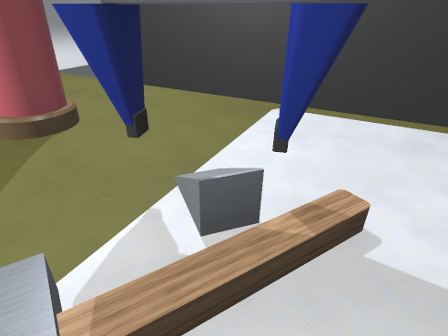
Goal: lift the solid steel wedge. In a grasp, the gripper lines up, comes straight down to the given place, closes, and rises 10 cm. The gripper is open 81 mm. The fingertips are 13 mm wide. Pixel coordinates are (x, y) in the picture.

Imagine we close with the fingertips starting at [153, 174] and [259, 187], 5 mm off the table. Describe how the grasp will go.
It slips out of the fingers as they lift.
